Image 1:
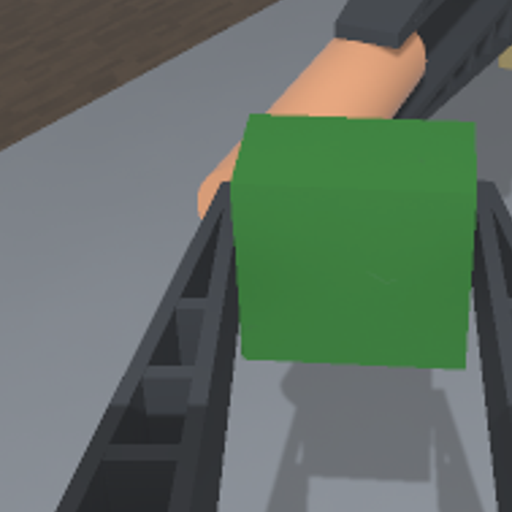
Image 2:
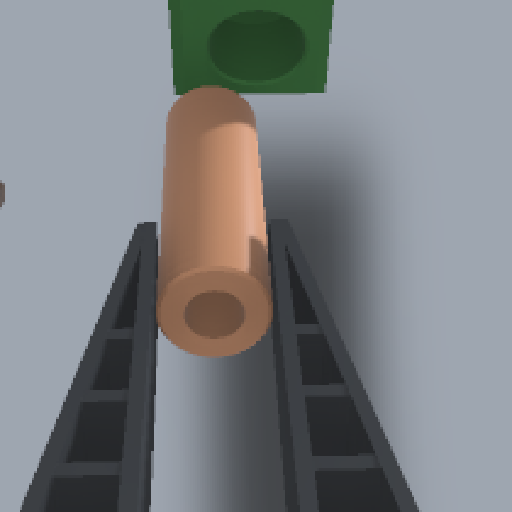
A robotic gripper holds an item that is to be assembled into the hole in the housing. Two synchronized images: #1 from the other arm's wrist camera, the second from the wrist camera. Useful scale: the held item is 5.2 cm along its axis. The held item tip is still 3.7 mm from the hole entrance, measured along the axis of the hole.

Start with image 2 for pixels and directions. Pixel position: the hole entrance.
[257, 49]
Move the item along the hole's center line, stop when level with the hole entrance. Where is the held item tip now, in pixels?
[211, 111]
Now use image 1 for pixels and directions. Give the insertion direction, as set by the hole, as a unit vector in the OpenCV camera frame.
[-0.07, 0.54, -0.84]
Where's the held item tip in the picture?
[247, 217]
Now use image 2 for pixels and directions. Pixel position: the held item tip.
[211, 126]
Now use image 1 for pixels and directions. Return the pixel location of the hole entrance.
[352, 189]
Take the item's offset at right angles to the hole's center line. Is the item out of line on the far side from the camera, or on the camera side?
On the far side from the camera, 10.4 mm.
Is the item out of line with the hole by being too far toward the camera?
No
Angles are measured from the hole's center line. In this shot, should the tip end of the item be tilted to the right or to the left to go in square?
It should be tilted to the right.
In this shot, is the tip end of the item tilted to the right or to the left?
It's tilted to the left.
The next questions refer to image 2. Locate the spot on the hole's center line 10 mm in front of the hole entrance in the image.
[259, 92]
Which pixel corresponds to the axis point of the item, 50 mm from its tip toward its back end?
[214, 307]
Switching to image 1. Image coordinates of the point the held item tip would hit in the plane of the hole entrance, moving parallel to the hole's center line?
[243, 233]
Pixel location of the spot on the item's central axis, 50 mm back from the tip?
[380, 55]
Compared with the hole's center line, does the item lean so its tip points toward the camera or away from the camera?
Away
